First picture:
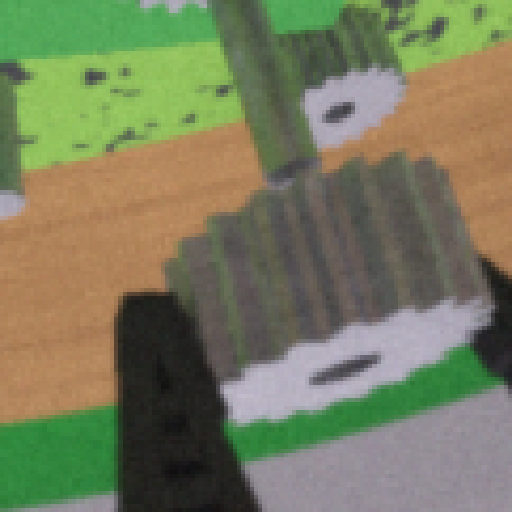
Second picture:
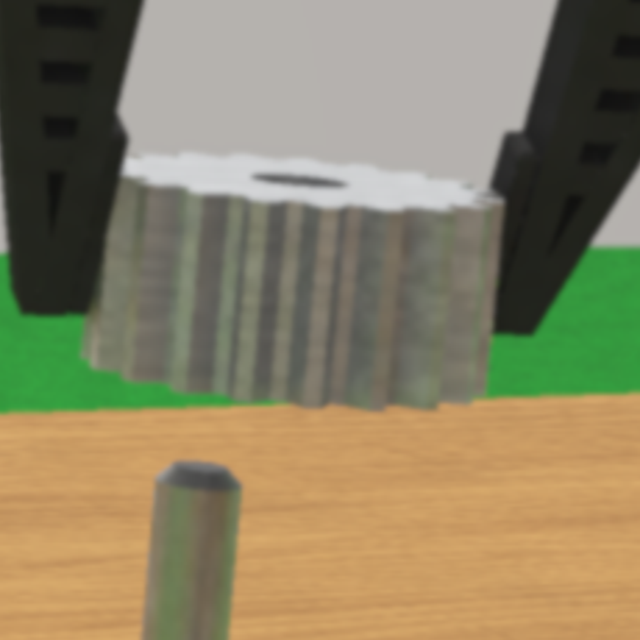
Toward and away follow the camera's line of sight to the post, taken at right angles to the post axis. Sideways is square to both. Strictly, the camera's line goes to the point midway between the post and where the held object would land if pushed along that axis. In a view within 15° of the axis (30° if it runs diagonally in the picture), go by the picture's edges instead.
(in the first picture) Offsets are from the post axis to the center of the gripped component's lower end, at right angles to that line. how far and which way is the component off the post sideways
1 mm left

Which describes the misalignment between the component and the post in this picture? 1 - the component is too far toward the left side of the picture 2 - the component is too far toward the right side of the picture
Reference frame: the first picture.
1

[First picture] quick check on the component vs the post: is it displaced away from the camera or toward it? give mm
toward the camera, 8 mm

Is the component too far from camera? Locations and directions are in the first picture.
No

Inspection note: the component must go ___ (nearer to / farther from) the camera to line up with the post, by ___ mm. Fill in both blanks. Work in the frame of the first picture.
Farther from, 8 mm
